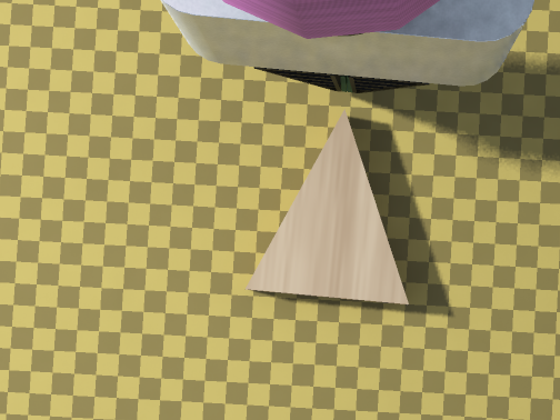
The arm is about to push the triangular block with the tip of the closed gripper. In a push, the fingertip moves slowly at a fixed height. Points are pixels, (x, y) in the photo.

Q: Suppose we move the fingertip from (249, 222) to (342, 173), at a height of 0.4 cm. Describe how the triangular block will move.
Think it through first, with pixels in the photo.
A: In the photo, it goes mostly right.
The center of mass is at (333, 235).
The push's line passes above the center of mass.
Pushing right, above the center of mass, turns it clockwise.
Answer: It slides, and turns clockwise by about 20° (seen from above).
